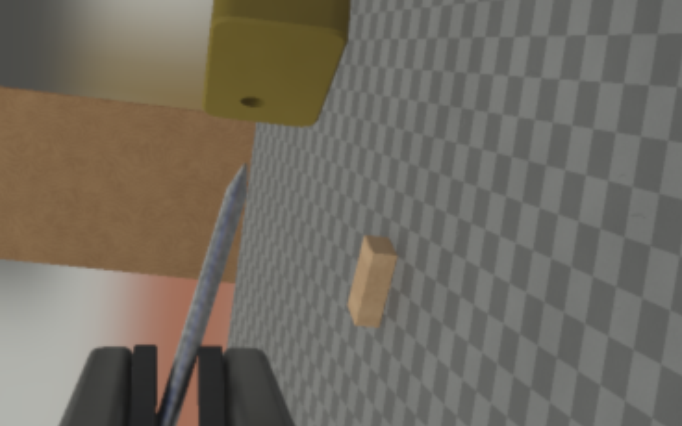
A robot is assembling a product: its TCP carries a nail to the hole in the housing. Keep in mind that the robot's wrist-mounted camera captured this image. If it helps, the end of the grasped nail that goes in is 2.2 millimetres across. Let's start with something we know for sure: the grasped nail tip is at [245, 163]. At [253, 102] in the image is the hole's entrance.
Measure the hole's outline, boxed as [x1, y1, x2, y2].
[240, 97, 266, 107]
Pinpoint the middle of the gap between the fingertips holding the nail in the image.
[177, 363]
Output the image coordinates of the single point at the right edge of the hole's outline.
[265, 103]
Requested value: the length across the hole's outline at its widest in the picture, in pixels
26 px
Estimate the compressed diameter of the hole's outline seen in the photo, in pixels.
10 px
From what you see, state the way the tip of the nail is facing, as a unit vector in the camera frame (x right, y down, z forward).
[0.30, -0.90, 0.31]
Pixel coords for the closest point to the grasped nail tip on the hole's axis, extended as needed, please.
[243, 191]
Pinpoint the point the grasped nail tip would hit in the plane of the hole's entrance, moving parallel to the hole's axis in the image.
[256, 69]
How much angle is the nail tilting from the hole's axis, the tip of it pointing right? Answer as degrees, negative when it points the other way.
10
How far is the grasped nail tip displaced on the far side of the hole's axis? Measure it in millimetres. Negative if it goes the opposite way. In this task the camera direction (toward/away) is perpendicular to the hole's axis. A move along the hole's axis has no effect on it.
-9.1
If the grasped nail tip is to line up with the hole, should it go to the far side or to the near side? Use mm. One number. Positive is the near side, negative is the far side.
-9.1
